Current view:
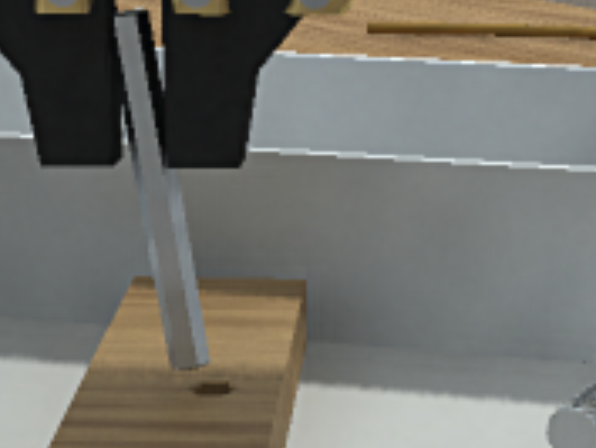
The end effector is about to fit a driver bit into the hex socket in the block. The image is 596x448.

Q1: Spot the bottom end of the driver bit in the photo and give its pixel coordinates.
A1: (190, 366)
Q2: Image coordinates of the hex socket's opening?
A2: (212, 387)
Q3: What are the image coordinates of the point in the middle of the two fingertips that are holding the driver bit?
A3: (144, 161)
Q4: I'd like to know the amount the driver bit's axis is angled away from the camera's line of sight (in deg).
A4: 77 degrees
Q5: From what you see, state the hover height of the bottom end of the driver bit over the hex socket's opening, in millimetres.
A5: 2.9 mm
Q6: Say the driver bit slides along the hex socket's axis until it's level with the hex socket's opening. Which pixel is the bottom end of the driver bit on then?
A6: (191, 386)
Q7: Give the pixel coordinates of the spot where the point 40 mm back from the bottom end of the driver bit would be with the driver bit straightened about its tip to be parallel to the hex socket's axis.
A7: (179, 68)
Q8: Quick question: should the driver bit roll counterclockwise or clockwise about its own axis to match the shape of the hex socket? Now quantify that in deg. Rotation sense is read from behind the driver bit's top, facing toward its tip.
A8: Unclear from this view: probably between 18 degrees clockwise and 20 degrees counterclockwise. A closer look or another angle would help.
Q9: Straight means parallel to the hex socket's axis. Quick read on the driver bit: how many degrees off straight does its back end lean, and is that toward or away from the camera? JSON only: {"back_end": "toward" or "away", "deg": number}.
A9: {"back_end": "away", "deg": 5}
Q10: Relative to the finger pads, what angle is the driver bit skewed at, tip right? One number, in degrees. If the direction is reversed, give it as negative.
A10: 9
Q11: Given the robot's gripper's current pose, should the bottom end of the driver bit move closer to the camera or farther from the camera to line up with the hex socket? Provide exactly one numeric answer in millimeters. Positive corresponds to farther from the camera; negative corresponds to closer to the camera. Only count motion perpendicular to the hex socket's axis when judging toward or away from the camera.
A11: -1.0
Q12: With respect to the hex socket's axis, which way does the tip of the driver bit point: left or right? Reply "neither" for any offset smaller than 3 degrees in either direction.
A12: right
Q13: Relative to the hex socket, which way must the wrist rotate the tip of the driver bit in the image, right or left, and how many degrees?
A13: Left, 8 degrees
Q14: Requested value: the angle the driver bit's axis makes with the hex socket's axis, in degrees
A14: 9 degrees
